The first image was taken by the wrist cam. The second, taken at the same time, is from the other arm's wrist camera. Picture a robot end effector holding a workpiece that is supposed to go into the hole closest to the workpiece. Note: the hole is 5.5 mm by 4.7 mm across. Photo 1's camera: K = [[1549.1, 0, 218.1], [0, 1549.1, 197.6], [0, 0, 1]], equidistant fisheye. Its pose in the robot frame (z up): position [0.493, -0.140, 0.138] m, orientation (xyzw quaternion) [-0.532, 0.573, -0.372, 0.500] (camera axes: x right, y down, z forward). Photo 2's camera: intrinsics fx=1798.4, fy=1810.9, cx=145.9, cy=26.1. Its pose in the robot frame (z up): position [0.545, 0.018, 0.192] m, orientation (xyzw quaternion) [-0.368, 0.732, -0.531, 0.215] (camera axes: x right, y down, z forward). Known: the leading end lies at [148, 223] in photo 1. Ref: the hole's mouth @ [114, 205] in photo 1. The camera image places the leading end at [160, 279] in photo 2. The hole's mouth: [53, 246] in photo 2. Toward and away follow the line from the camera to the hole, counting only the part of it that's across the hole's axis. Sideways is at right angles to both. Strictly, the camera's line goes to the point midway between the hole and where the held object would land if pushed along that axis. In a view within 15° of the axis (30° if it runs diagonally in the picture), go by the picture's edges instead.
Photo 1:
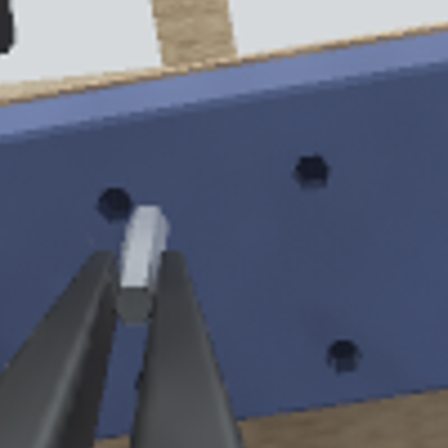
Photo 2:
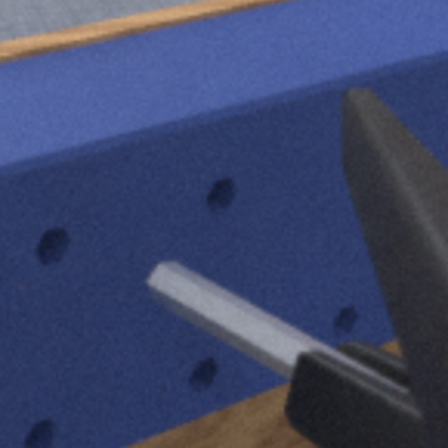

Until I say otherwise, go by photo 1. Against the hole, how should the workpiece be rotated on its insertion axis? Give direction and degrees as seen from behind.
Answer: Anticlockwise 10°
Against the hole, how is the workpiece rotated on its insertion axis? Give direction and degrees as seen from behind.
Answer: Clockwise 10°
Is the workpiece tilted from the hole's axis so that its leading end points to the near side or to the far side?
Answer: Far side
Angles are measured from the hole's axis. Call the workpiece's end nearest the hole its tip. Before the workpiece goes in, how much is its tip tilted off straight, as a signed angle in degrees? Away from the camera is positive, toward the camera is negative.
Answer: +2°
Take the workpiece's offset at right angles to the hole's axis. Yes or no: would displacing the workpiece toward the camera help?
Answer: No
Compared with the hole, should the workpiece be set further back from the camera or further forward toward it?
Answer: Further back
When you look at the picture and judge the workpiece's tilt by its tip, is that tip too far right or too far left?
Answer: The tip is too far left.
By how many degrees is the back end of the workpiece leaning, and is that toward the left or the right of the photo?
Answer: 3°, toward the right.
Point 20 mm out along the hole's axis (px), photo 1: [93, 243]
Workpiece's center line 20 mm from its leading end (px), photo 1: [140, 264]
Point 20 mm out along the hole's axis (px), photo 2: [159, 316]
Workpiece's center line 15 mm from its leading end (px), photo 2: [252, 331]
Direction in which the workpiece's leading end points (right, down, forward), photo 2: [-0.69, -0.30, 0.66]
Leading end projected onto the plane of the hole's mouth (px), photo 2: [93, 235]
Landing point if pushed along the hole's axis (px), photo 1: [158, 199]
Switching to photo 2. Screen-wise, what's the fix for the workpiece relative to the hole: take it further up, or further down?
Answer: Take it further down on the screen.
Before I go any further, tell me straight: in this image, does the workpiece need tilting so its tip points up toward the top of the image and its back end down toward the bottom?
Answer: Yes
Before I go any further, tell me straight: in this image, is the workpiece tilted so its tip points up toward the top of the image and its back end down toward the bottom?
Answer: No
